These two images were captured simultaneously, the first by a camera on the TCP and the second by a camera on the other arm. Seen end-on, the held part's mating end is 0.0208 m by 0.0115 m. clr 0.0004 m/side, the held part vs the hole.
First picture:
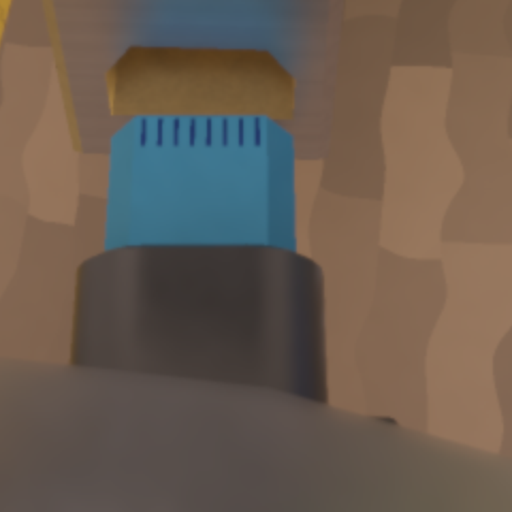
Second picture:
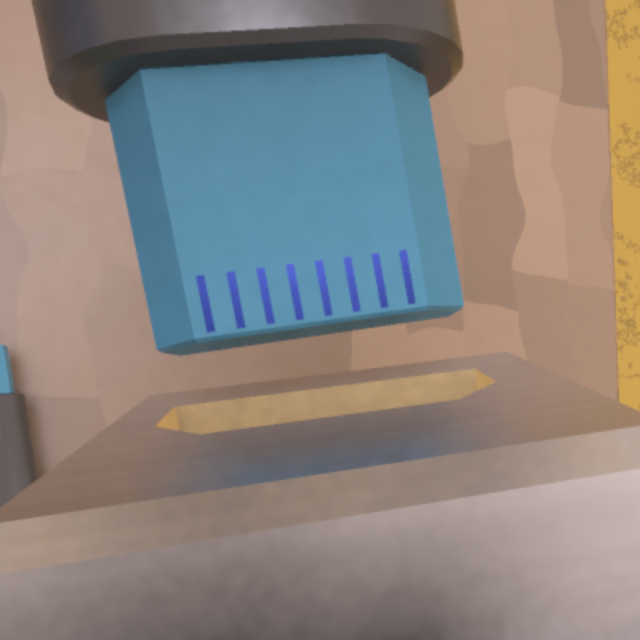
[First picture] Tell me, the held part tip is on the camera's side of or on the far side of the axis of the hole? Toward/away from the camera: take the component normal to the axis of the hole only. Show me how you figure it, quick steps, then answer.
The first picture: tip at (203, 139), hole at (200, 84)
The second picture: tip at (318, 331), hole at (333, 399)
Let g be the gap along the axis, d the offset away from the first picture's camera, and s the offset to the right in the first picture
s ≈ 0.7 mm
In the first picture it looks 6.4 mm out along the axis: 0.77 g + 0.64 d = 6.4
In the second picture it looks 4.9 mm out along the axis: 0.99 g + 0.16 d + 0.01 s = 4.9
Solving: g = 4.1 mm, d = 5.0 mm
So: Far side

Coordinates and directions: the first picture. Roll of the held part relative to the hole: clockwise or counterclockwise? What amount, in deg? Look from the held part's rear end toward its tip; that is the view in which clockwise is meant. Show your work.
Across its tip, its midline runs from (112, 140) to (293, 139)
Matched to the hole, that would run from (112, 140) to (293, 139)
So it's rolled about 0°
So: 0°

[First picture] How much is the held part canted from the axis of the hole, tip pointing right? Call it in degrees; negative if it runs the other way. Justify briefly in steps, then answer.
Tip at (203, 139)
20 mm back along its center line: (200, 302)
If it were straight, that would be at (192, 291)
The difference has a component of 8.7 px right
At about 9.46 px/mm, that's 8.7 / 9.46 = 0.9 mm
Its rear end leans asin(0.9 / 20) = 3° that way, so its tip points left
So: -3

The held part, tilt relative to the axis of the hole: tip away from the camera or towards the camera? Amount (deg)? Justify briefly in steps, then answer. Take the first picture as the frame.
Tip at (203, 139)
20 mm back along its center line: (200, 302)
If it were straight, that would be at (192, 291)
The difference has a component of 12.4 px away from the camera
At about 4.64 px/mm, that's 12.4 / 4.64 = 2.7 mm
Its rear end leans asin(2.7 / 20) = 8° that way, so its tip points towards the camera
So: Towards, 8°
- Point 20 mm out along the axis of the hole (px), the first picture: (189, 232)
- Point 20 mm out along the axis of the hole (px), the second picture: (284, 75)
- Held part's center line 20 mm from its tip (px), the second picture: (263, 38)
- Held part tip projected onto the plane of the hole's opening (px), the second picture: (327, 389)
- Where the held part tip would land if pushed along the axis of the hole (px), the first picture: (205, 111)

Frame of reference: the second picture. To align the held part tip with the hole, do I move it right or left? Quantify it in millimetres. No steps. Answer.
Right, 0.3 mm

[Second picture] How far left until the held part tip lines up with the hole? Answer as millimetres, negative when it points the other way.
-0.3

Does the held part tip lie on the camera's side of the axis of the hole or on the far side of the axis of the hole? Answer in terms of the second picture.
Far side

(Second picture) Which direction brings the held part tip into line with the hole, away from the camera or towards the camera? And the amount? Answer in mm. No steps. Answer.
Towards, 4.9 mm
